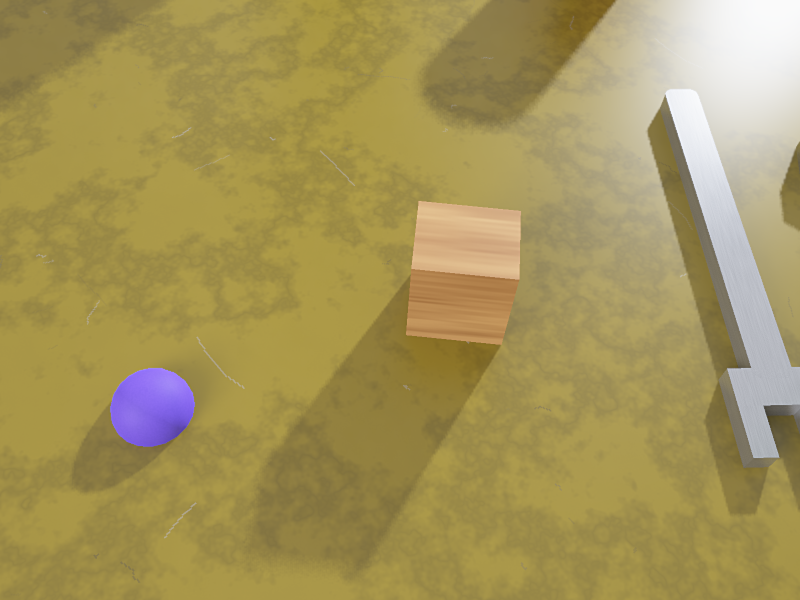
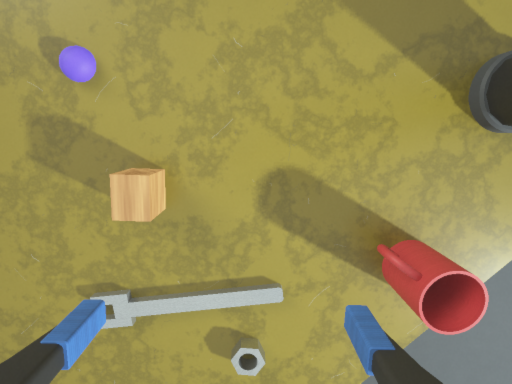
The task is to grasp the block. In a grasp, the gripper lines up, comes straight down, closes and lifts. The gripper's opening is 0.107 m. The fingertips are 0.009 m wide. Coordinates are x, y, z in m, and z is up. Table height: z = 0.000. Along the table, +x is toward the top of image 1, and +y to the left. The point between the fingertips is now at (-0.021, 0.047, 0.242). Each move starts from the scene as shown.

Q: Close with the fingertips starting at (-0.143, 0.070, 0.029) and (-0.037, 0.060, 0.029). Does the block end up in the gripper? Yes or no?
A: No

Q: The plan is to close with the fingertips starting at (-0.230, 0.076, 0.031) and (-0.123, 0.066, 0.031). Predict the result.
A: A finger hits the block on the way in.

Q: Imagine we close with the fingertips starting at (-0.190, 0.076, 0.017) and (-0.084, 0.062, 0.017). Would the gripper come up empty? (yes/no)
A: no
